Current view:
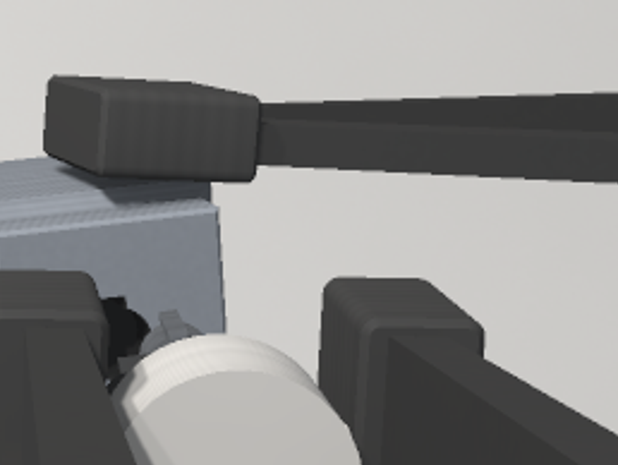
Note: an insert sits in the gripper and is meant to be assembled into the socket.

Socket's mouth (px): (116, 344)
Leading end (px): (174, 355)
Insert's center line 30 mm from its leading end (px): (219, 458)
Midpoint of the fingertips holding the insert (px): (202, 413)
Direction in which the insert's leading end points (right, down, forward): [0.01, -0.20, 0.98]
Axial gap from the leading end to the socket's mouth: 12.3 mm
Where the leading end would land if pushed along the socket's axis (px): (137, 325)
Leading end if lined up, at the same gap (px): (151, 375)
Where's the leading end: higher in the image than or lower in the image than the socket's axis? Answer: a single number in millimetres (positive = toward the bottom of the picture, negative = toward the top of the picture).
-1.6
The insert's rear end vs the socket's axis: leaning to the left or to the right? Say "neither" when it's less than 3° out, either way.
Left
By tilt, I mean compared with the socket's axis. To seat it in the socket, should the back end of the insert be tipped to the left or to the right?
right
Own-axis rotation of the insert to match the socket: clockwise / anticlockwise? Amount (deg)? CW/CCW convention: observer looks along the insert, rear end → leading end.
Clockwise, 4°
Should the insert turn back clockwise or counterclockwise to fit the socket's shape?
clockwise
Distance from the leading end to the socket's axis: 2.4 mm
